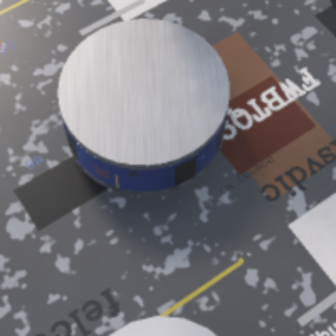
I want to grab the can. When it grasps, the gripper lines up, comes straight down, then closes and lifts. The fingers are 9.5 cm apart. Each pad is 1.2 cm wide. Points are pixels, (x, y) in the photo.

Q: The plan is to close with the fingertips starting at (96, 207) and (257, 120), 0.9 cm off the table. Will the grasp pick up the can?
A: No
